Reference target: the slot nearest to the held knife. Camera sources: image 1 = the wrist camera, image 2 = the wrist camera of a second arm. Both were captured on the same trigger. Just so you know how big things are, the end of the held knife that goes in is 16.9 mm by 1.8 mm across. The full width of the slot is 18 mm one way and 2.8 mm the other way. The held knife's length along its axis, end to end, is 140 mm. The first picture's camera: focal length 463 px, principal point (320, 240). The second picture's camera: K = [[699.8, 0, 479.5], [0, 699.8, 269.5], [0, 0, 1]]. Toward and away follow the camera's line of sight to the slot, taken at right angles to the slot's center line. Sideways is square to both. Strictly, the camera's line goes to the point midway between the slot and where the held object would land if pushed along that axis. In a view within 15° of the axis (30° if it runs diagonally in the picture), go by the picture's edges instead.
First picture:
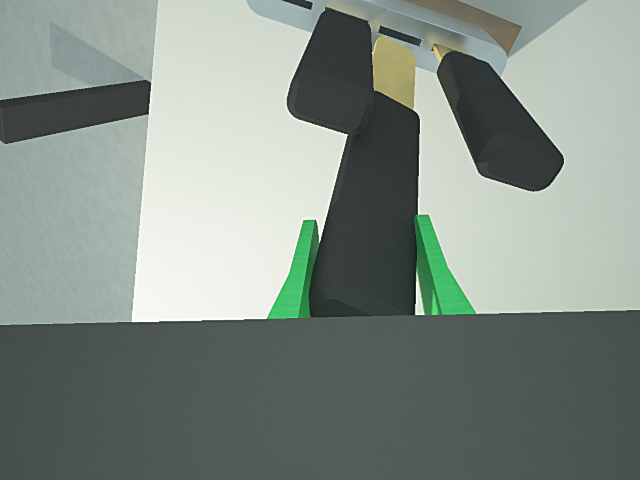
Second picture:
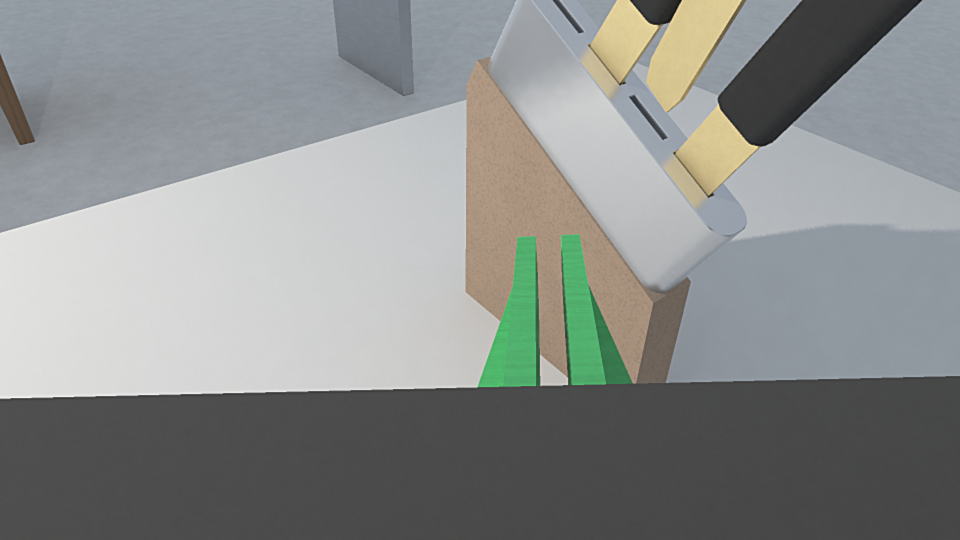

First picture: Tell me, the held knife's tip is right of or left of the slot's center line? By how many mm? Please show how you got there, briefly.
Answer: Tip at (396, 44), slot at (400, 36)
Gap along the axis ≈ 8.5 mm
Pushed straight in, it lands at (395, 39)
Its miss has a component of 4.3 px left
Scale that way ≈ 2.46 px/mm
Offset = 4.3 / 2.46 = 1.7 mm
Answer: Left, 1.7 mm

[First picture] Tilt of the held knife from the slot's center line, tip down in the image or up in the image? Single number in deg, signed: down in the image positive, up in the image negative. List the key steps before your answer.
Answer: Tip at (396, 44)
50 mm back along its center line: (389, 98)
If it were straight, that would be at (405, 82)
The difference has a component of 17.5 px down in the image
At about 3.23 px/mm, that's 17.5 / 3.23 = 5.4 mm
Its back end leans asin(5.4 / 50) = 6° that way, so its tip points up in the image
Answer: -6

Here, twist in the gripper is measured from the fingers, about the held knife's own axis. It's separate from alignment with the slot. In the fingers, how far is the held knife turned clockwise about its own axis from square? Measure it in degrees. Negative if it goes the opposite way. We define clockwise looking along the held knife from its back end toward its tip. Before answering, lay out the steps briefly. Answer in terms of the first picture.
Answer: Across its tip, its midline runs from (382, 36) to (410, 51)
Square in the fingers, that would run from (380, 44) to (413, 43)
So it's rolled about 31° clockwise
Answer: +31

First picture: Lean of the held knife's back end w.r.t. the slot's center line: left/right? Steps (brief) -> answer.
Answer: Tip at (396, 44)
50 mm back along its center line: (389, 98)
If it were straight, that would be at (405, 82)
The difference has a component of 14.6 px left
At about 3.23 px/mm, that's 14.6 / 3.23 = 4.5 mm
Its back end leans asin(4.5 / 50) = 5° that way, so its tip points right
Answer: Left

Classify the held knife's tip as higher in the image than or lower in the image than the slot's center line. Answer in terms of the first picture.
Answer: Lower

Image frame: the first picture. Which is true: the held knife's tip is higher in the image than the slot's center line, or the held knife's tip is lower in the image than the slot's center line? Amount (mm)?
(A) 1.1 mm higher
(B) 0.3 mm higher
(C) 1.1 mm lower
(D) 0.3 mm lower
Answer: C

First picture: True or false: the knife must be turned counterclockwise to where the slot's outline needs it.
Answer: True

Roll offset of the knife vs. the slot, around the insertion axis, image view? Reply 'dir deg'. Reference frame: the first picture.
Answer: cw 10
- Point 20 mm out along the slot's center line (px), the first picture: (403, 48)
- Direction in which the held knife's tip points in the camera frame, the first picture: [0.17, -0.66, 0.73]
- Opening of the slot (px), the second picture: (649, 116)
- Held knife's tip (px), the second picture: (656, 96)
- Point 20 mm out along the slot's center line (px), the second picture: (683, 72)
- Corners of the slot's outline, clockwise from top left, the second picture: (629, 97), (635, 94), (668, 137), (662, 139)
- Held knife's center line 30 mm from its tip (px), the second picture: (700, 21)
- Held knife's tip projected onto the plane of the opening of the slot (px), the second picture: (643, 114)
